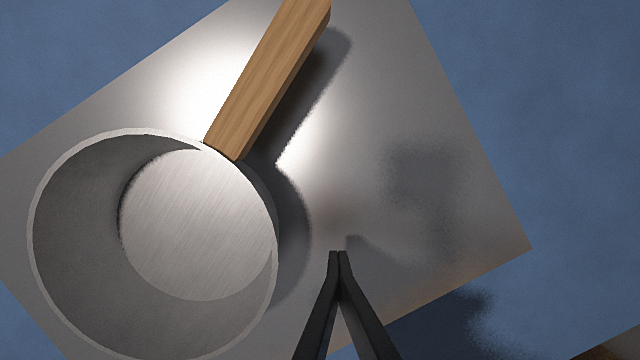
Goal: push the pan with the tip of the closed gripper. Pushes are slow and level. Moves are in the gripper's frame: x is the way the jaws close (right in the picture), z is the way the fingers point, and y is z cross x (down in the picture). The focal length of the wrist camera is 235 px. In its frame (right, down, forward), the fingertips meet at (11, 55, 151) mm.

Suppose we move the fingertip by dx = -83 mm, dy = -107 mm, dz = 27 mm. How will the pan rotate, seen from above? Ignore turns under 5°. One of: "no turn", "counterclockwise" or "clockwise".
counterclockwise

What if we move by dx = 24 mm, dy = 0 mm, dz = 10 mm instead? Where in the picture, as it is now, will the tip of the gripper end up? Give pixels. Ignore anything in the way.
(371, 255)

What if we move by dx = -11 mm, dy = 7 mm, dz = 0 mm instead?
(319, 273)
